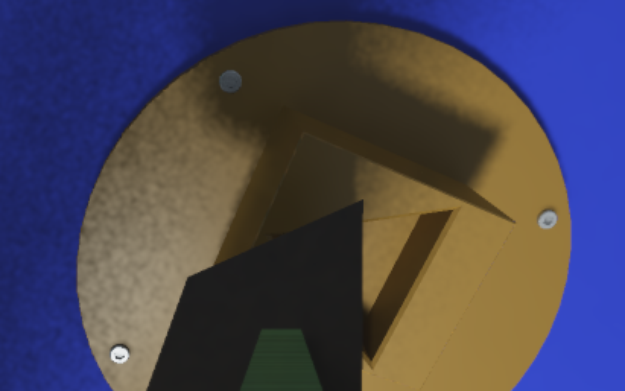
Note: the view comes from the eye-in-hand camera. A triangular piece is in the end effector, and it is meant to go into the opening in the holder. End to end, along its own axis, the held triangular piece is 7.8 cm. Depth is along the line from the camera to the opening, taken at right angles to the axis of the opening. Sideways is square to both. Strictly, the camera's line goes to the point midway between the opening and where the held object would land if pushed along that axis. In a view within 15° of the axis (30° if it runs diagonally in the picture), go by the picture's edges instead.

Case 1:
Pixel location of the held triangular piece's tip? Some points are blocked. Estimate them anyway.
(299, 280)
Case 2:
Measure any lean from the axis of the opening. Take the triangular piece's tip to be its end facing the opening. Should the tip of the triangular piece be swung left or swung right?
It should be swung left.
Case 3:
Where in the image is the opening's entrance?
(367, 273)
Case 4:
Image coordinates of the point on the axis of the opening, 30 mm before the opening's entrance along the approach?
(402, 329)
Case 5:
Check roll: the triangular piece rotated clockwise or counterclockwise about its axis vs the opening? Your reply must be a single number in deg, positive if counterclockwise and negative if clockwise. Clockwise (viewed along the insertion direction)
24
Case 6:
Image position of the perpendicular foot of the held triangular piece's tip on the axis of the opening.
(385, 303)
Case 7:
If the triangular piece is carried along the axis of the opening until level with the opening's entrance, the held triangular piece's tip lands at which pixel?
(288, 251)
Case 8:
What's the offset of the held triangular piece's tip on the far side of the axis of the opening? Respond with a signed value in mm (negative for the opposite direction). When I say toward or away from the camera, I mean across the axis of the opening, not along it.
-15
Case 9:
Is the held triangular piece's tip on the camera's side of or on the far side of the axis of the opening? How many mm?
15 mm to the camera's side
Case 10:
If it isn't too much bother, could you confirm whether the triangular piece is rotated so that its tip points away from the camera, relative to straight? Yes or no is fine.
No
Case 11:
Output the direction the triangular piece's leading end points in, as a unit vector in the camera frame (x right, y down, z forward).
[0.10, -0.56, 0.83]
